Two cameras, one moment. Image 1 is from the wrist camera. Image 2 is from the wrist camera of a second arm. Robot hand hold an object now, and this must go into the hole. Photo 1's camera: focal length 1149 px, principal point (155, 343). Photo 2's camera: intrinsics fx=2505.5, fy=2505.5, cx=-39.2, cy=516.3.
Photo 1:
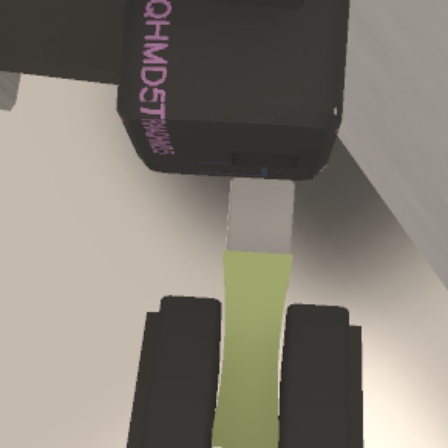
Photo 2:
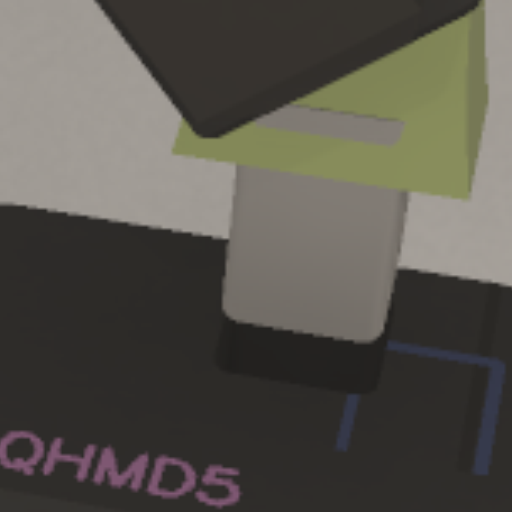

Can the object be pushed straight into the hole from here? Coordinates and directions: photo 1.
Yes. It's lined up and straight, so slide it straight in.
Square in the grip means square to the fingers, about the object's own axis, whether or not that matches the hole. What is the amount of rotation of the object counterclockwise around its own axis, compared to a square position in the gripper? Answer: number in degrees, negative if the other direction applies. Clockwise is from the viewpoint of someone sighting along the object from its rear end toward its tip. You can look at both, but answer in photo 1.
0
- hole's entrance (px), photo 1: (264, 160)
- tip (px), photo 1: (262, 184)
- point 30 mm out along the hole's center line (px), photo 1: (245, 433)
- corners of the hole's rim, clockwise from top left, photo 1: (230, 152), (298, 155), (295, 169), (231, 165)
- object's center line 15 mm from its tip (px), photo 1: (253, 320)
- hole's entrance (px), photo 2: (305, 332)
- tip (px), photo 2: (311, 286)
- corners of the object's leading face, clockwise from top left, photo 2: (246, 227), (401, 252), (379, 348), (218, 320)
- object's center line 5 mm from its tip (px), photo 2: (323, 192)
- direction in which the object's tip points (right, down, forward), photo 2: [-0.01, 0.73, 0.68]
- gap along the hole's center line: 2.6 mm
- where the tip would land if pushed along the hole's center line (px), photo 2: (305, 332)
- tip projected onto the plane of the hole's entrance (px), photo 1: (264, 160)
